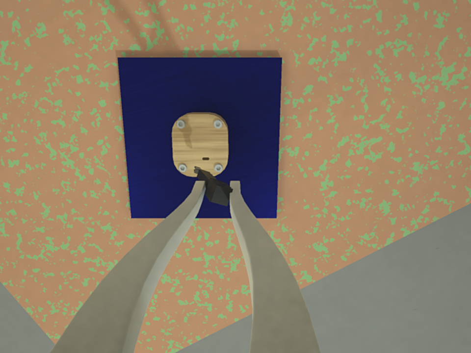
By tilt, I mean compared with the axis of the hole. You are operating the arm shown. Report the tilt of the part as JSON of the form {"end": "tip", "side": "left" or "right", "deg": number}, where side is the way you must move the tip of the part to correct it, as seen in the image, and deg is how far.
{"end": "tip", "side": "right", "deg": 16}
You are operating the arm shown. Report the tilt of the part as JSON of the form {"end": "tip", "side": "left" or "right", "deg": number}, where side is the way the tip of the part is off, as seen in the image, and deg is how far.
{"end": "tip", "side": "left", "deg": 16}
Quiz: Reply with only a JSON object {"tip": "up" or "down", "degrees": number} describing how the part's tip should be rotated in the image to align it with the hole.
{"tip": "up", "degrees": 2}
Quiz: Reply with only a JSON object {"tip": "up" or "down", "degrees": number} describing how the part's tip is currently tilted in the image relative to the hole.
{"tip": "down", "degrees": 2}
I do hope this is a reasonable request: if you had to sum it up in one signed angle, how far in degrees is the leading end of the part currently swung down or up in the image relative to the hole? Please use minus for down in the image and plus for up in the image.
-2°
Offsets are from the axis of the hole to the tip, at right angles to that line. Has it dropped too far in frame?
Yes
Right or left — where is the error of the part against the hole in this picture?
Left
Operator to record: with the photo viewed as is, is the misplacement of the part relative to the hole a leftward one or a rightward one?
Leftward
